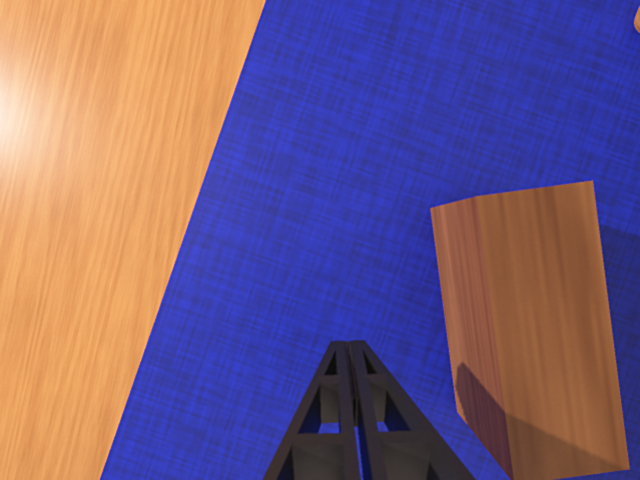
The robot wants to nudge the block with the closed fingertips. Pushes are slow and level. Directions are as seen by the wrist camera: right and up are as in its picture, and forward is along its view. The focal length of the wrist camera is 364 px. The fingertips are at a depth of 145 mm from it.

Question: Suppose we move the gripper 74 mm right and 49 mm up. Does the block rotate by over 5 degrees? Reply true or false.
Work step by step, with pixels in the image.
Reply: The push goes from (347, 354) to (533, 229).
In the image, it goes mostly right.
The center of mass is at (513, 316). Projected to the push's height, it's at (540, 327).
The push's line passes above the center of mass.
Pushing right, above the center of mass, turns it clockwise.
Answer: true

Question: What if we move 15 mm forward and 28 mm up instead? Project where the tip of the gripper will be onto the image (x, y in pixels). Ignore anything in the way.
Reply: (344, 279)

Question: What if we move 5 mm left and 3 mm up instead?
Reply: (334, 346)

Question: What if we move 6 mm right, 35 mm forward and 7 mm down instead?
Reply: (353, 346)

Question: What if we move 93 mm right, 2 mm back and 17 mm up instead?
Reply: (585, 313)

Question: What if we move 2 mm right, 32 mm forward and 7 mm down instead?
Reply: (346, 347)

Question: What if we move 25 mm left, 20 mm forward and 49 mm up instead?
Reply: (288, 230)

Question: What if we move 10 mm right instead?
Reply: (371, 354)
